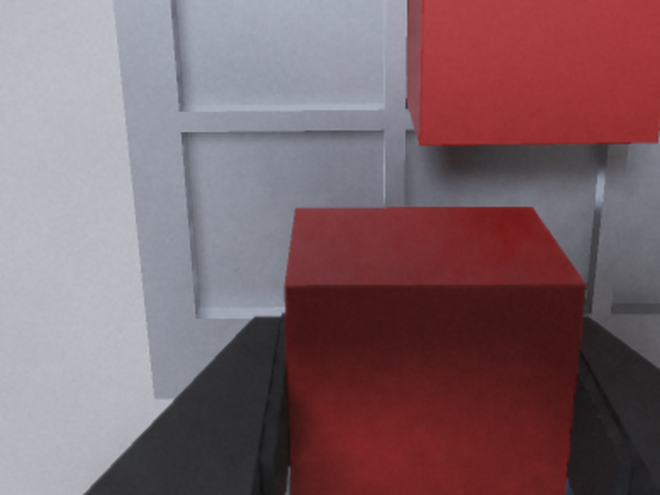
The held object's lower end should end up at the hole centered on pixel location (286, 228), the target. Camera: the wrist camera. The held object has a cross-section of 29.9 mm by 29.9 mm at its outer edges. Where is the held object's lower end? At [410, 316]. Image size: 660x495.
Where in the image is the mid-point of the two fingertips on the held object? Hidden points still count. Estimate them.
[418, 360]
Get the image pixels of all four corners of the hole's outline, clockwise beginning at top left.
[180, 132], [385, 130], [384, 316], [195, 318]
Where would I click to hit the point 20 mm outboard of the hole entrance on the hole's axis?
[278, 274]
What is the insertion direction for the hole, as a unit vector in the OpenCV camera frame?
[0.00, -0.40, 0.92]
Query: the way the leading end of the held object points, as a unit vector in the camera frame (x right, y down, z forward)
[-0.01, -0.38, 0.93]
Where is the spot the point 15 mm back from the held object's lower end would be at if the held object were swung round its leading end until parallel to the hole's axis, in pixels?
[418, 367]
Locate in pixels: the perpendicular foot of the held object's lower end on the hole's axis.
[275, 293]
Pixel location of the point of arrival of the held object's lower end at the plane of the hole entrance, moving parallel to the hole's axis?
[400, 248]
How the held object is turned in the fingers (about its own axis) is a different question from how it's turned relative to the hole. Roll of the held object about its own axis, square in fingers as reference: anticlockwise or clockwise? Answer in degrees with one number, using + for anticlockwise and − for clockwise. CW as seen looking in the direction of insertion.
0
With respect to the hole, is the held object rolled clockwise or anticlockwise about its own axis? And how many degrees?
clockwise, 1°
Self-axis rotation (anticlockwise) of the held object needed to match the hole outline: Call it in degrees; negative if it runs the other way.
1
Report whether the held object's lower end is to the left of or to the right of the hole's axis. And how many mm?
right, 18 mm
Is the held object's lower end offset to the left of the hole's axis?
no
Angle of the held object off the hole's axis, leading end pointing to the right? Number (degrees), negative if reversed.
-1
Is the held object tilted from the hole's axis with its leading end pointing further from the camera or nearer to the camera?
further
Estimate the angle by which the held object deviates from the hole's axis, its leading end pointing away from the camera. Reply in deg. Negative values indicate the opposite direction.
2
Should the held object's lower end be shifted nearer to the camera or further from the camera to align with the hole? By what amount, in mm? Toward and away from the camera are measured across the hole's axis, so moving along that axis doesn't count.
nearer, 3 mm
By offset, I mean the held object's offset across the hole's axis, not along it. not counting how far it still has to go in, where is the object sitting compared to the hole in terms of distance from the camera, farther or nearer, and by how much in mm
farther, 3 mm
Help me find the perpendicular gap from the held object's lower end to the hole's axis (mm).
18 mm
